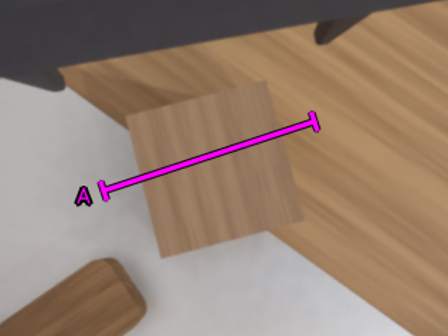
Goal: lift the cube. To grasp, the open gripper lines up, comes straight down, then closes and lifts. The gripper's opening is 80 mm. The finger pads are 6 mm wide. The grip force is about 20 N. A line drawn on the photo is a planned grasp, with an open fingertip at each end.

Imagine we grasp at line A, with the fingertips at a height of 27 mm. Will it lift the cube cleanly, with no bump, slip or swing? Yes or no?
Yes
